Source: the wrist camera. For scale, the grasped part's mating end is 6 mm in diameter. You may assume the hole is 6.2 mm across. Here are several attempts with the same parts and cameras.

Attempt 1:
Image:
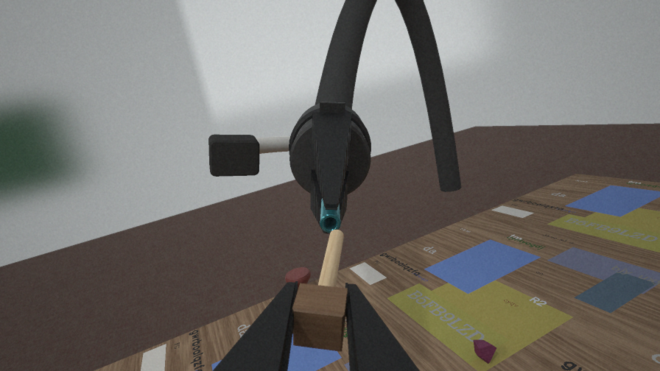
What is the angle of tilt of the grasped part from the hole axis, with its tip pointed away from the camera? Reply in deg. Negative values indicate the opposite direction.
-7
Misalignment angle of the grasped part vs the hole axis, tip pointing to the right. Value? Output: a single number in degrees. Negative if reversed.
+8
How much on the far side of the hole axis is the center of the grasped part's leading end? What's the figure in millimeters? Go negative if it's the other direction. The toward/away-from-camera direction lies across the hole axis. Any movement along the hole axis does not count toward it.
0
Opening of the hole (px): (330, 224)

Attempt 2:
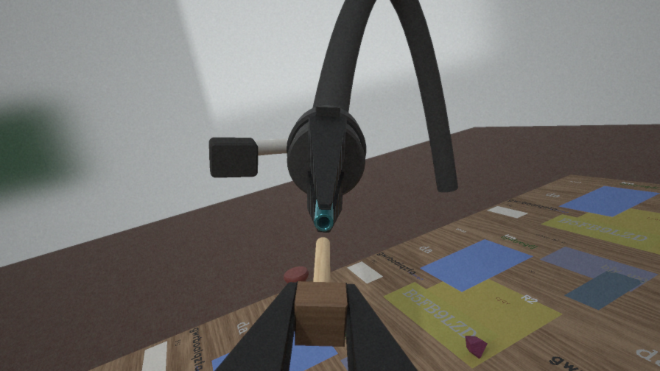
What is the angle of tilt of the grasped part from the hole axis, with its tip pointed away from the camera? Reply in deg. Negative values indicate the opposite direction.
0
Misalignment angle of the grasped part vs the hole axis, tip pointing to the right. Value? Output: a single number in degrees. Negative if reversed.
0
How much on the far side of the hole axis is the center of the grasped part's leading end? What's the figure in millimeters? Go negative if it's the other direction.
0
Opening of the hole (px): (323, 223)

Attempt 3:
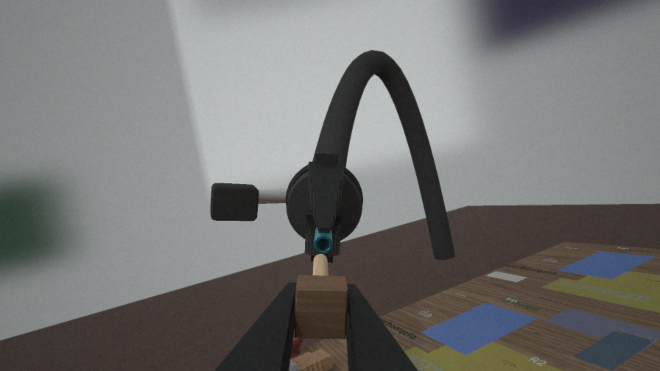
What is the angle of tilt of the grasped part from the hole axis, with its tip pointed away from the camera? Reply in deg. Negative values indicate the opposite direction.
+1
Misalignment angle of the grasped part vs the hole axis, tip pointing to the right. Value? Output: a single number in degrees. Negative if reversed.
-1
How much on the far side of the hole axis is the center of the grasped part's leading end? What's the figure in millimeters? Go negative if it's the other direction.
+1
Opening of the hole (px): (323, 245)

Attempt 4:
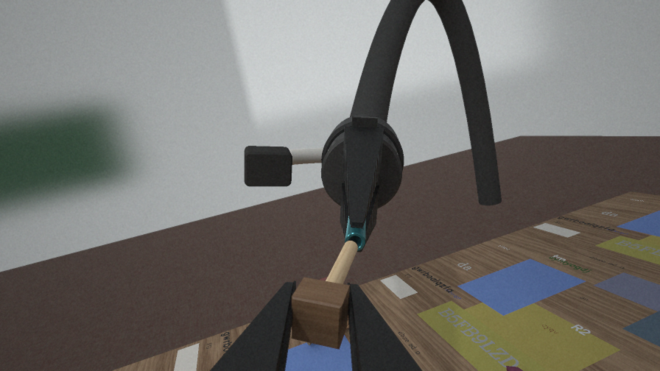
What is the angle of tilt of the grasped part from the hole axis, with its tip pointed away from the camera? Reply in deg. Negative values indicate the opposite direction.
0
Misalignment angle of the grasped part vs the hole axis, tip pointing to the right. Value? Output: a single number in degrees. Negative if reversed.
+9
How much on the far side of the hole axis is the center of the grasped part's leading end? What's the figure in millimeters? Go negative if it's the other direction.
-3
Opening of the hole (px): (355, 242)

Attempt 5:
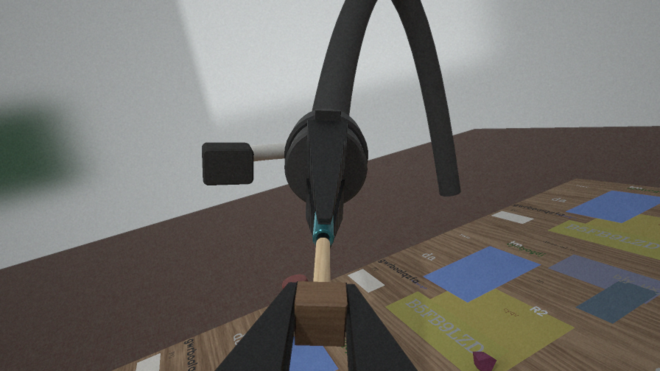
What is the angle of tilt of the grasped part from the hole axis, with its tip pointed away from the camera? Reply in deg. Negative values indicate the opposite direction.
0
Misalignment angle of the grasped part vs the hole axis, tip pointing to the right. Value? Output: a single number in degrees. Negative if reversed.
0
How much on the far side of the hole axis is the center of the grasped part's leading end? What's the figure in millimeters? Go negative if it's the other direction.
0
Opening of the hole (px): (323, 239)

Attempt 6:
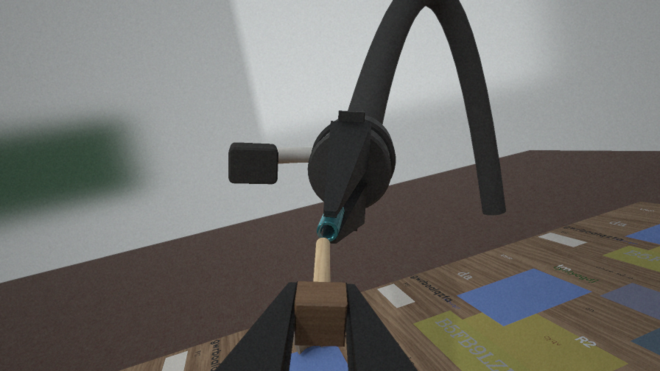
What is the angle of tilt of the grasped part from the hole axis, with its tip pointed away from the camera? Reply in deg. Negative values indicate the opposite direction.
0
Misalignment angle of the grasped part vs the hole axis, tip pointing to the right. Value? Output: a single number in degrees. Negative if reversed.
-8
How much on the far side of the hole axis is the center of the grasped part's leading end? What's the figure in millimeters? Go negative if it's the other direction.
+5
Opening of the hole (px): (327, 232)

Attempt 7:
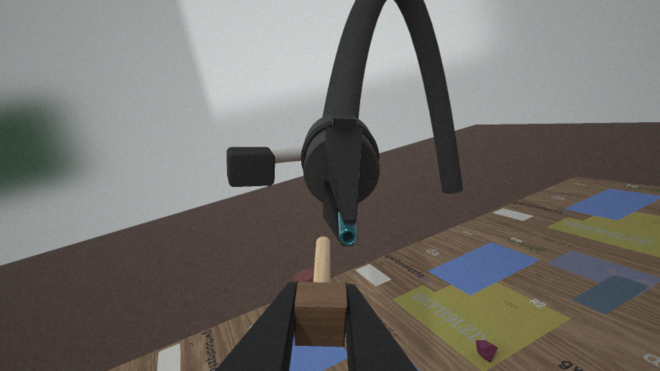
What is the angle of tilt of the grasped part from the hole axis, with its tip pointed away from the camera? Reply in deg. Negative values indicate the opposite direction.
0
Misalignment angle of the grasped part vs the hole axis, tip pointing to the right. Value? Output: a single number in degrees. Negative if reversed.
0
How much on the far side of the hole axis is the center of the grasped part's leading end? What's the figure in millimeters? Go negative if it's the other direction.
-11
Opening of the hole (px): (348, 237)

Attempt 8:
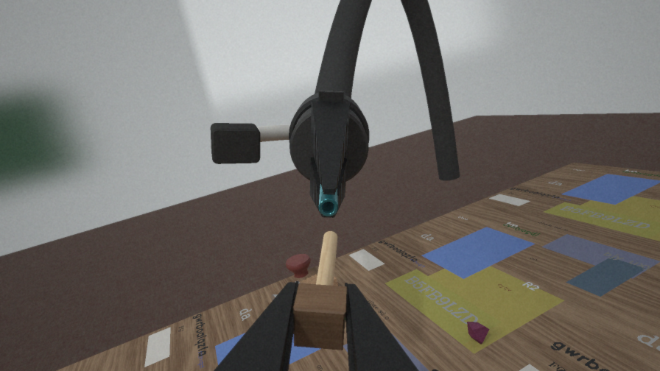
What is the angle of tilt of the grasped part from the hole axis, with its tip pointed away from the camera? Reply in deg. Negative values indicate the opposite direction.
-4
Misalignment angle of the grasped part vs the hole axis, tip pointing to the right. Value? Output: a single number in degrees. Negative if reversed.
+4
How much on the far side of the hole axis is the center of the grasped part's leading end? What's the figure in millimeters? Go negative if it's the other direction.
+4
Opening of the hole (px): (328, 207)
